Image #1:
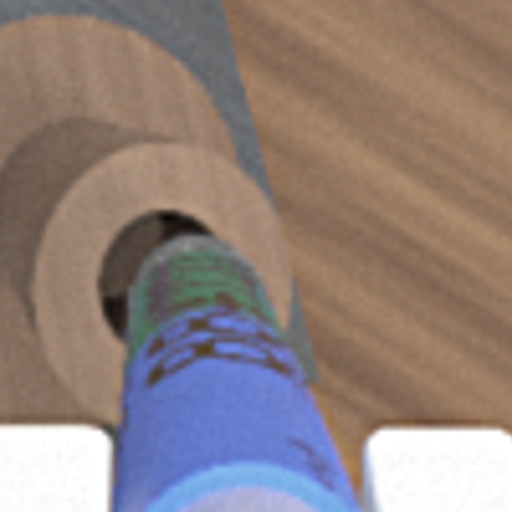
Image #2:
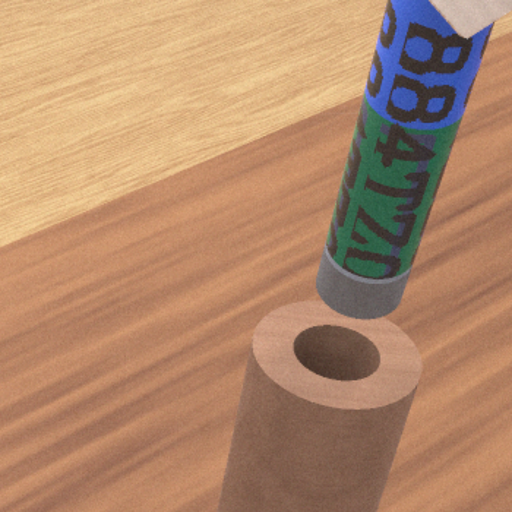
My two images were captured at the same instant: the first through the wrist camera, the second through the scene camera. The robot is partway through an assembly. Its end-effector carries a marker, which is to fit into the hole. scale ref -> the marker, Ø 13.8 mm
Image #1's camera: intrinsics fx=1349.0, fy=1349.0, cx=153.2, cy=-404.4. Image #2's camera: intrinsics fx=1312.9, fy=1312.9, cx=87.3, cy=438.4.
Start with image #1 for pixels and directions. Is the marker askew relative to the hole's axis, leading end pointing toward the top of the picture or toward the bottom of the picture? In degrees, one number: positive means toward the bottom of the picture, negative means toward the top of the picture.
-1
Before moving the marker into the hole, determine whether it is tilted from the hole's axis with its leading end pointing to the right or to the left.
right
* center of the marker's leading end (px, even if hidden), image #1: (197, 309)
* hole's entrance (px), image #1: (164, 283)
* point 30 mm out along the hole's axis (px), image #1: (228, 335)
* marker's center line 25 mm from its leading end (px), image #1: (208, 370)
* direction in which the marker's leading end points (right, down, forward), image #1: [0.00, 0.30, 0.95]
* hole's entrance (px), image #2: (336, 352)
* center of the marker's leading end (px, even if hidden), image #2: (357, 291)
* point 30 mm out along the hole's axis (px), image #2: (377, 197)
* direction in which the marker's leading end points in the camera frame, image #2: [-0.04, 0.60, 0.80]
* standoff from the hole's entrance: 11.9 mm
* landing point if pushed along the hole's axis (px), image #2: (342, 349)
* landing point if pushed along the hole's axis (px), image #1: (175, 290)
